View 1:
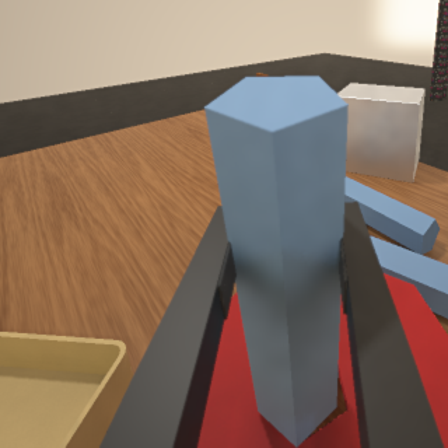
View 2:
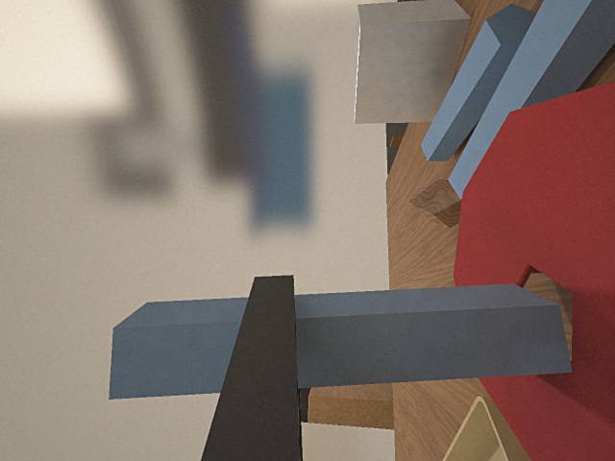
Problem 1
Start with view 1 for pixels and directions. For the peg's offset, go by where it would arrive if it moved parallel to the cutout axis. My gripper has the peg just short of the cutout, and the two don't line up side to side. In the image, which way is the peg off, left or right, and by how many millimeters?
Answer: Left, 4.6 mm

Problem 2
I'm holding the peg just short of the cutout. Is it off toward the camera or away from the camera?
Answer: It's off toward the camera.

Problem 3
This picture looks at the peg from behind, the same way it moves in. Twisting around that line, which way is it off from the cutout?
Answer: Counterclockwise.

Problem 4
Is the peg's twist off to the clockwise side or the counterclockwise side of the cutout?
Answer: counterclockwise

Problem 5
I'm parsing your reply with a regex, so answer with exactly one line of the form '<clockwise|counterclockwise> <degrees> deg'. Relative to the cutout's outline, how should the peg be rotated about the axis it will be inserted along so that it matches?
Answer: clockwise 9.3 deg

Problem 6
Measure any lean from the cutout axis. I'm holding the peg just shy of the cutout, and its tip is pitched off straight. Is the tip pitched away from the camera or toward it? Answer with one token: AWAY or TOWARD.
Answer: AWAY

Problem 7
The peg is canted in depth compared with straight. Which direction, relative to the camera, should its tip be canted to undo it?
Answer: Toward the camera
